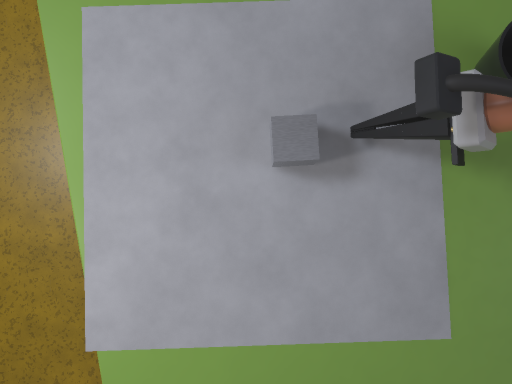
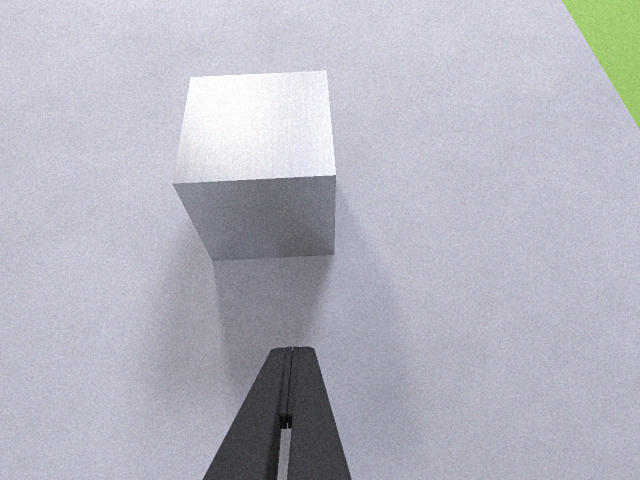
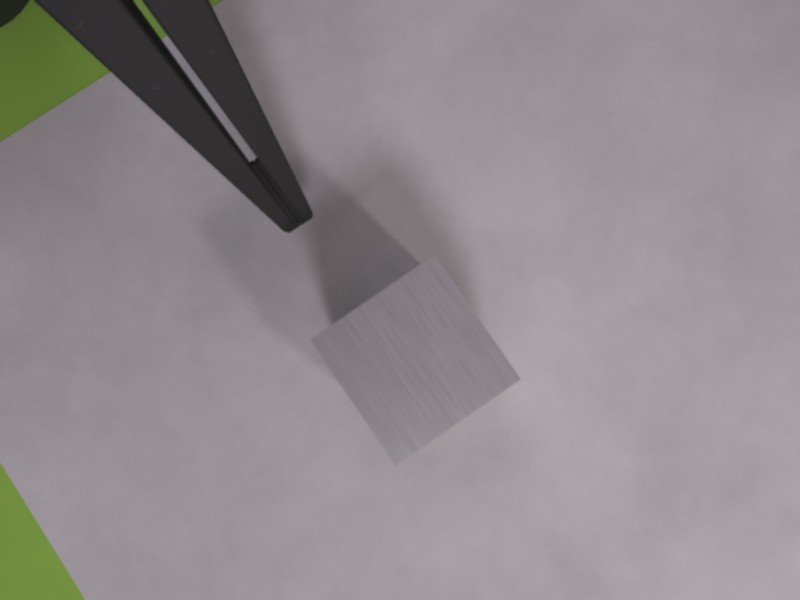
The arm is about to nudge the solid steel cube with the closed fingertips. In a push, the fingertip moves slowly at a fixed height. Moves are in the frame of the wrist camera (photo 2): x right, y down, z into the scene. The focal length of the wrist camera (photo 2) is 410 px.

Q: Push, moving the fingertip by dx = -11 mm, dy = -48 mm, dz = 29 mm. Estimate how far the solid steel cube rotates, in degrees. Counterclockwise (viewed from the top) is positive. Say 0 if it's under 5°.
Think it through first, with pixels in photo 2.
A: The push goes from (293, 352) to (270, 207).
In photo 2, it goes mostly up.
The center of mass is at (266, 170). Projected to the push's height, it's at (269, 185).
The push's line passes through the center of mass.
Pushing up, through the center of mass, slides it with almost no turn.
Answer: 0
